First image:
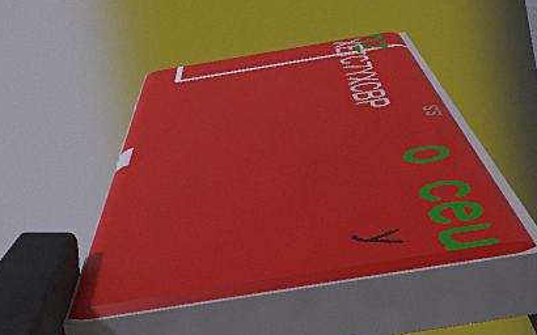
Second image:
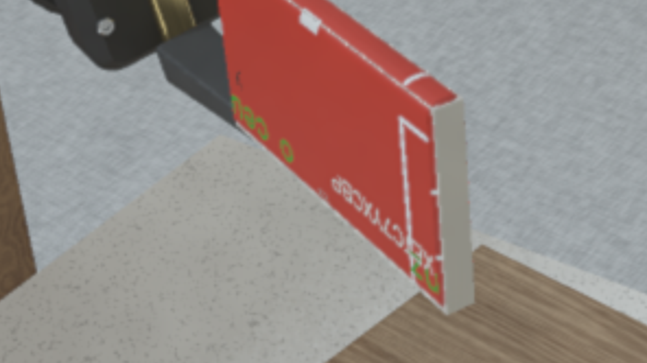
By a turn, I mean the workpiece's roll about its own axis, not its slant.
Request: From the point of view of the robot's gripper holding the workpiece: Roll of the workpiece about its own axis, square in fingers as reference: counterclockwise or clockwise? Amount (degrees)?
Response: 9.9 degrees counterclockwise
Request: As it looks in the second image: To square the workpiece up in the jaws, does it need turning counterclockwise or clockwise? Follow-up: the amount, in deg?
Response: 9.9 degrees counterclockwise
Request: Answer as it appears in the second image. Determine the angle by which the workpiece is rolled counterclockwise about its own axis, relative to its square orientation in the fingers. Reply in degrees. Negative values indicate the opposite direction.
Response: -9.9
